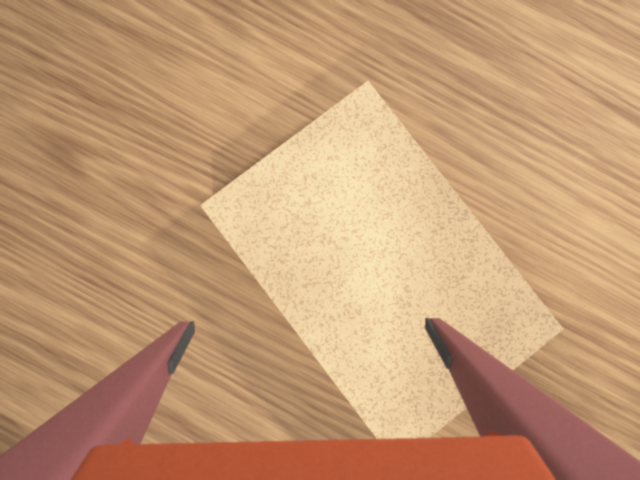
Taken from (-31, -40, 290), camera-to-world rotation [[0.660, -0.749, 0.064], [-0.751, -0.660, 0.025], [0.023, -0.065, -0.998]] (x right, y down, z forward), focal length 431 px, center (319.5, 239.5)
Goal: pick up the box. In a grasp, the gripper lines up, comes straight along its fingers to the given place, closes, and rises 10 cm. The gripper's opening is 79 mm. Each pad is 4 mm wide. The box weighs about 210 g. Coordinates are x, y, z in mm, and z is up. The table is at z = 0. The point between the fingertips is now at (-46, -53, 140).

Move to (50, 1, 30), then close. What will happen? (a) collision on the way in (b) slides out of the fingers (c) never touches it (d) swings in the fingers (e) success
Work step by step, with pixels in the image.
Open fingertips: (282, 123) and (410, 123)
Their height above the table: 30 mm
Way in: clear.
The fingers overlap it by 7 mm from their tips.
They meet a corner or a slope.
That's too steep for friction to hold.
Answer: b

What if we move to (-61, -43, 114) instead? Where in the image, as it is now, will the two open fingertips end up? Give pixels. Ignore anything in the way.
(166, 329) and (364, 326)

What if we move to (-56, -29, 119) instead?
(144, 297) and (346, 294)
